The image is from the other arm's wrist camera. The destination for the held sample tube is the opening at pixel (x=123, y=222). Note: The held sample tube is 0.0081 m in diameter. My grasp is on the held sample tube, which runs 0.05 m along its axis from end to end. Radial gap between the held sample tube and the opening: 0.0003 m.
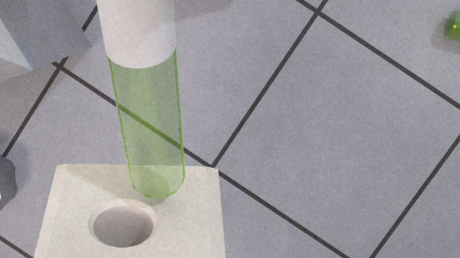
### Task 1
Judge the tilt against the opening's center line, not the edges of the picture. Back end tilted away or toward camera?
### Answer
toward
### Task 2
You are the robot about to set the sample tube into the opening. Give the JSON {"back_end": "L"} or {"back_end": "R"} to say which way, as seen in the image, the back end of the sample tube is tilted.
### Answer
{"back_end": "L"}
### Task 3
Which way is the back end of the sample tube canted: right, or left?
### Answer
It's canted left.
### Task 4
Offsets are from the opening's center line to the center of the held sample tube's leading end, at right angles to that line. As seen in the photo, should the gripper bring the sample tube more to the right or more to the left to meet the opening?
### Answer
It should bring it more to the left.
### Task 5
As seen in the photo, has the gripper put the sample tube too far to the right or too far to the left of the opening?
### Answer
It has put it too far to the right.
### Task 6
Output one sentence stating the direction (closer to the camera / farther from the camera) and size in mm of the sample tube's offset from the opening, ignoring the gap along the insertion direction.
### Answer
The sample tube is 5 mm farther from the camera.
